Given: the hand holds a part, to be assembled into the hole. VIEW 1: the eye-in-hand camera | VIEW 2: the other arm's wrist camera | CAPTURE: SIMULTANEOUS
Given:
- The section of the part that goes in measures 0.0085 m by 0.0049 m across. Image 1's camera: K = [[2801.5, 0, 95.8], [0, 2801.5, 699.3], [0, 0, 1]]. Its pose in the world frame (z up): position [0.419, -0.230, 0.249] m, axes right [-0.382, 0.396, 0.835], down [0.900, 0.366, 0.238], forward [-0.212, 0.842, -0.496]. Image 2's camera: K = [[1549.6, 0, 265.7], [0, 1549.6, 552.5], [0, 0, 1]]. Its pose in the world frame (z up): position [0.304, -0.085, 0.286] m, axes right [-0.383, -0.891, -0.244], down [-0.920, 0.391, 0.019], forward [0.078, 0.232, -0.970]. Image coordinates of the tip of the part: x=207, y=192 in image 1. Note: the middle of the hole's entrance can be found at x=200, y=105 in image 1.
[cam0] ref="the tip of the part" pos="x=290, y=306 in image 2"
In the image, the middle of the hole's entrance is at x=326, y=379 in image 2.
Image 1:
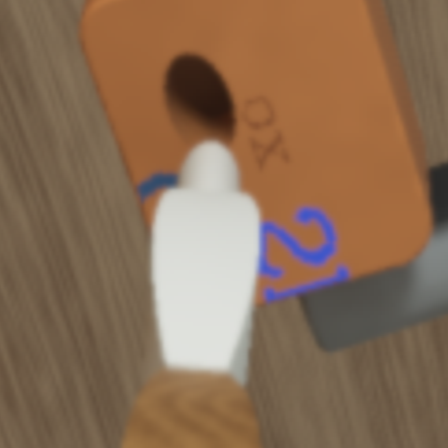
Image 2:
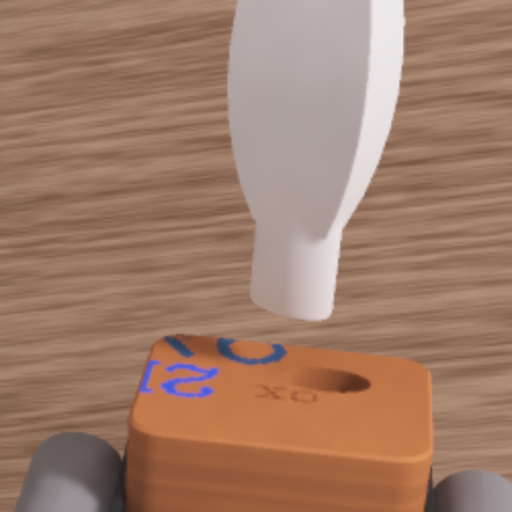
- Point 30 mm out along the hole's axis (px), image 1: x=184, y=269
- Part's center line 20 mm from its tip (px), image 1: x=199, y=305
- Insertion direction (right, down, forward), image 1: [0.07, -0.55, 0.83]
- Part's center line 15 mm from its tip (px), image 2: x=306, y=153
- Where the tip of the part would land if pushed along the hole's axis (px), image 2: x=283, y=372
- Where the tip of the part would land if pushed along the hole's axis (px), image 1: x=210, y=156
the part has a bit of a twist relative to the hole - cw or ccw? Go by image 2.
cw
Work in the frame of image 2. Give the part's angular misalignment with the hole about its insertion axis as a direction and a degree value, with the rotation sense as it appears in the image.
clockwise 23 deg
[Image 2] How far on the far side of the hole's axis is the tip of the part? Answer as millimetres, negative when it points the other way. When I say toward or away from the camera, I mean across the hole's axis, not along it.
0.6
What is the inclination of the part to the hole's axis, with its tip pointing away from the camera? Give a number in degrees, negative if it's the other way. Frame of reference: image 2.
0
